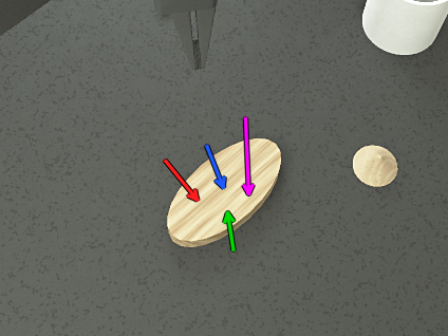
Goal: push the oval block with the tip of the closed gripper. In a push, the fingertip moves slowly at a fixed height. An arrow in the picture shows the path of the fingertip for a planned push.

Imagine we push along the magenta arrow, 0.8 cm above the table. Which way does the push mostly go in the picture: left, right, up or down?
down

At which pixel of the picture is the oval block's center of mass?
(225, 191)

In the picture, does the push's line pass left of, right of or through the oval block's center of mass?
Right of it

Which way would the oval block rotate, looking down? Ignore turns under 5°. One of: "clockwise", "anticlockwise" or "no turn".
clockwise
